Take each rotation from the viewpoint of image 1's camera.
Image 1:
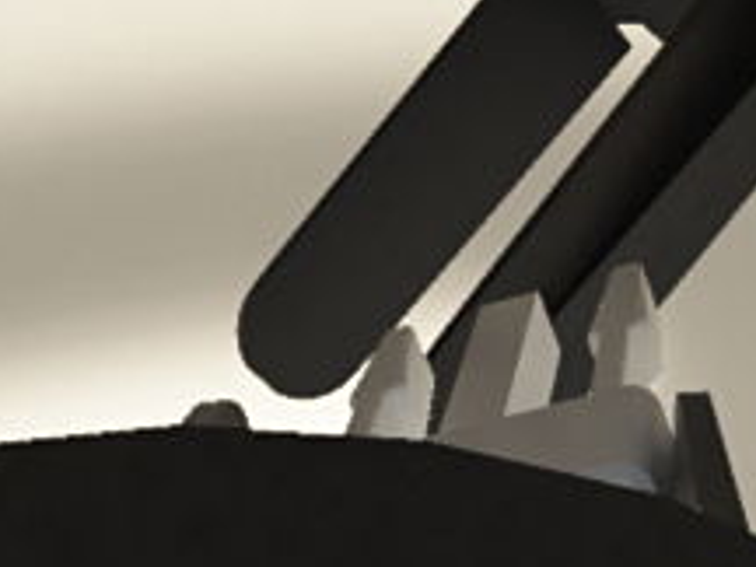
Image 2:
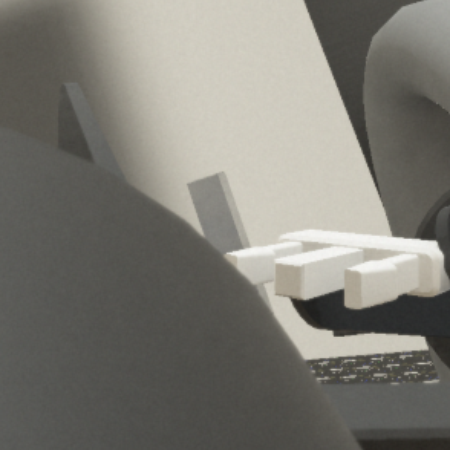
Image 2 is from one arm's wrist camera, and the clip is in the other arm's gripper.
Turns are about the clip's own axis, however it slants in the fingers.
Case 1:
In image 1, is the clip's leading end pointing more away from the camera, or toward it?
Away
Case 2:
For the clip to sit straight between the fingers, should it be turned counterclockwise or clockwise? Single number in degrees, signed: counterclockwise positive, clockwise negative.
-18
